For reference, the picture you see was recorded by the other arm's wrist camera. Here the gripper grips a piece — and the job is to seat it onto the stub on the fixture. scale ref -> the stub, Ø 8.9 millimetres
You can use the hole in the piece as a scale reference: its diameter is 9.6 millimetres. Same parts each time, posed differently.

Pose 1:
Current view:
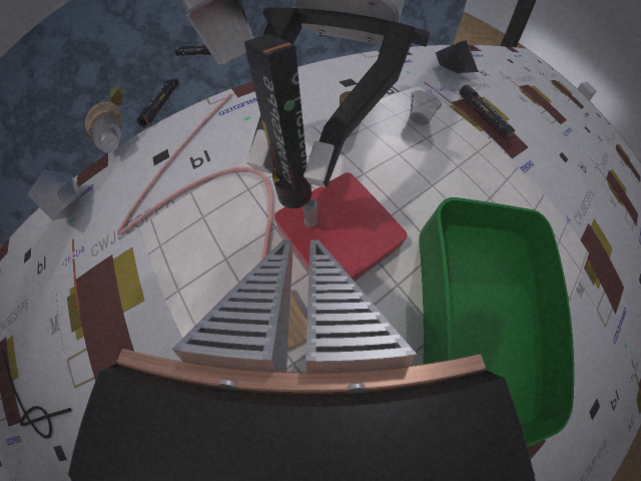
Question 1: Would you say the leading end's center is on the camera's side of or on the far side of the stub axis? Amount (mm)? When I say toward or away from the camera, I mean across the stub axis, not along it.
1.4 mm to the far side
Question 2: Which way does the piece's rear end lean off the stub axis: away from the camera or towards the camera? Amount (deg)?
1° away
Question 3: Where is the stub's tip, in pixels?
(310, 202)
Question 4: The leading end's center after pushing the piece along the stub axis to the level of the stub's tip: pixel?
(295, 202)

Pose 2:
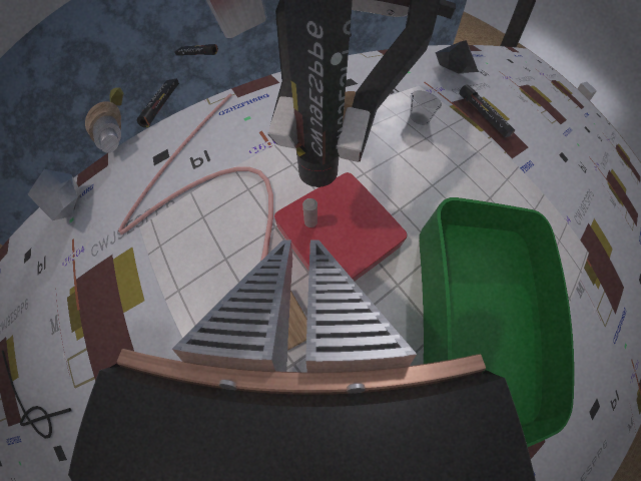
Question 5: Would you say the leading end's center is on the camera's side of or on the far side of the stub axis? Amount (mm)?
0.2 mm to the camera's side
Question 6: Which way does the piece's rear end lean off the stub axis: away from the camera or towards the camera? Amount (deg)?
2° towards
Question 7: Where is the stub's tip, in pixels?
(310, 202)
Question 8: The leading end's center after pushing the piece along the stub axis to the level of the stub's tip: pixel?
(318, 202)

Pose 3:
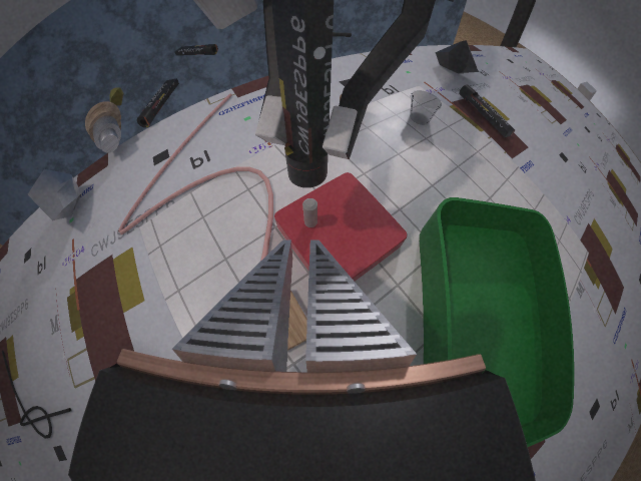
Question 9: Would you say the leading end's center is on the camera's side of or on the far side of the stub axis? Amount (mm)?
1.2 mm to the camera's side
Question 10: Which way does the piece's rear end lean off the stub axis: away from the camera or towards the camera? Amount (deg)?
1° away
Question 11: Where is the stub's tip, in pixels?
(310, 202)
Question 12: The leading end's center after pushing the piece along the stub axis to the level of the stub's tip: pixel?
(309, 204)

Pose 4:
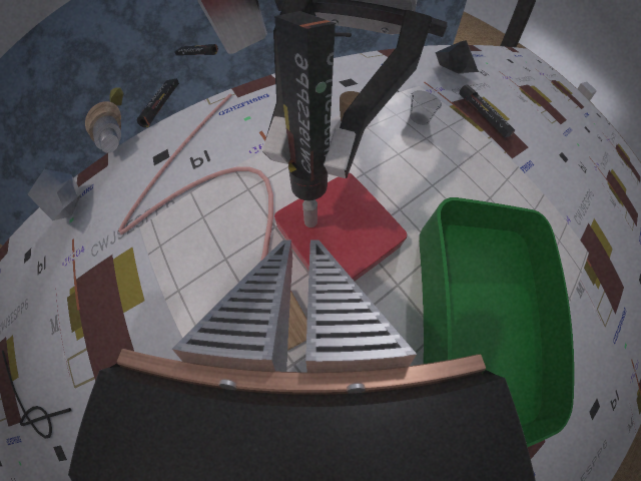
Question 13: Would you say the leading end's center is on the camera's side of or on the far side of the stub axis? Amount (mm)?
0.0 mm
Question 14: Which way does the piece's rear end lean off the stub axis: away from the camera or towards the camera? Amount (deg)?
0°
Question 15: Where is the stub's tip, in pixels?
(310, 202)
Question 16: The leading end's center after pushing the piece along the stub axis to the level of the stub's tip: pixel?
(310, 202)

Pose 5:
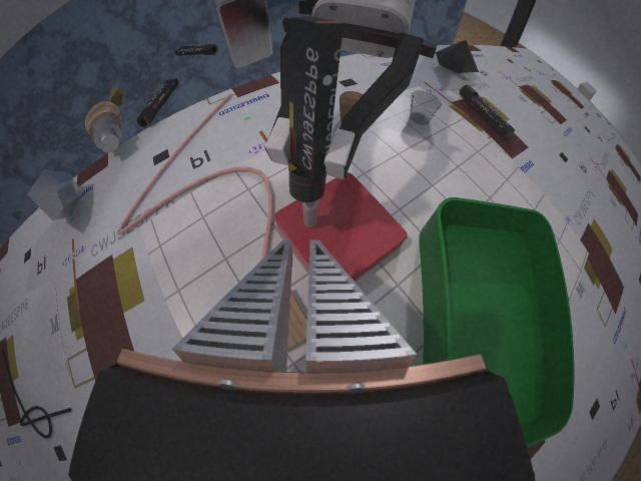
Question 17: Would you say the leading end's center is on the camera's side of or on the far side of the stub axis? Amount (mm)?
0.1 mm to the camera's side
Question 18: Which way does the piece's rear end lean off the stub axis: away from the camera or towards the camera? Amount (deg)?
9° away
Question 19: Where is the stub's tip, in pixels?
(310, 202)
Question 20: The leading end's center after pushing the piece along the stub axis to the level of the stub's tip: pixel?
(307, 203)

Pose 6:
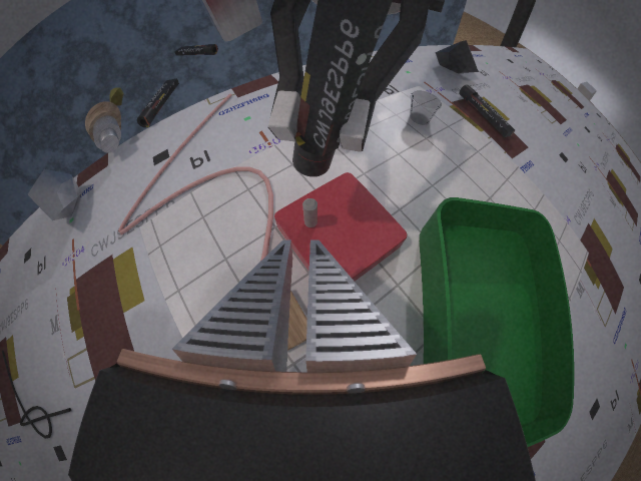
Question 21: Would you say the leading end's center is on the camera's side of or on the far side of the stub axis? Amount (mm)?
5.5 mm to the far side
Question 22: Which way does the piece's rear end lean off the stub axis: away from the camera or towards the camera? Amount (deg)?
5° towards
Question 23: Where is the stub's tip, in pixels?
(310, 202)
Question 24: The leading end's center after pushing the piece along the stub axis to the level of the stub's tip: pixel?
(312, 195)

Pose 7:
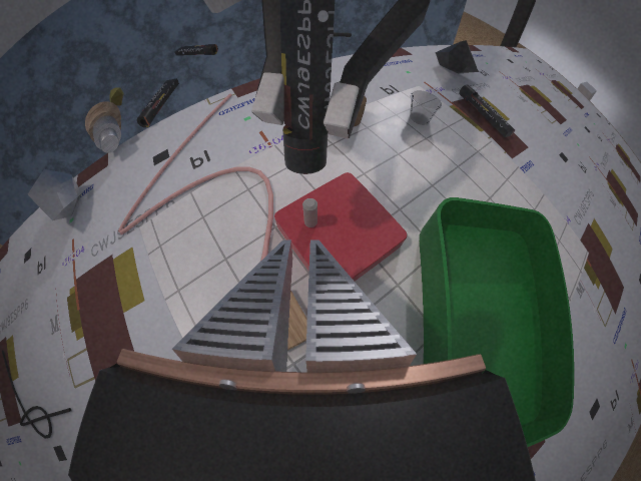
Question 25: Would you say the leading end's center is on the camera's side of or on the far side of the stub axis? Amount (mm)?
1.8 mm to the camera's side
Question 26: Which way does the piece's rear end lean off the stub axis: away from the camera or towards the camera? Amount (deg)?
14° away
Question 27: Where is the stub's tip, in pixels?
(310, 202)
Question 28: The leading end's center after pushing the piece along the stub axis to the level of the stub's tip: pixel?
(308, 205)

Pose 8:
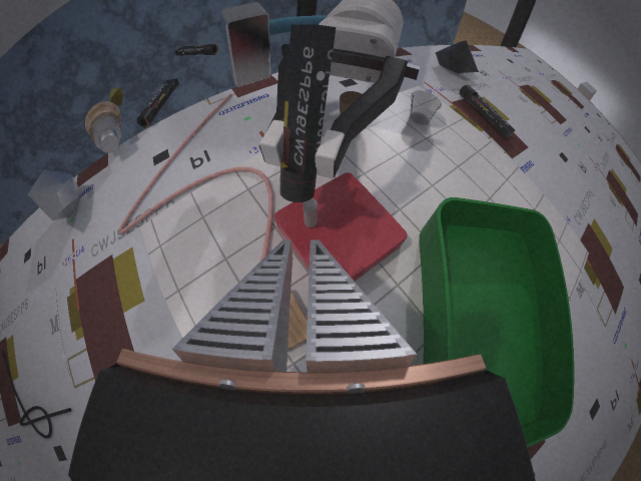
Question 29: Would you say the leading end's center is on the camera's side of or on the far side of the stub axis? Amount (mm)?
0.8 mm to the far side
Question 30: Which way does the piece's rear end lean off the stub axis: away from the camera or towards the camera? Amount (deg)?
20° away
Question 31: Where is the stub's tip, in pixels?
(310, 202)
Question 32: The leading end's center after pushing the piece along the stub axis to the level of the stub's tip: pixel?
(298, 202)
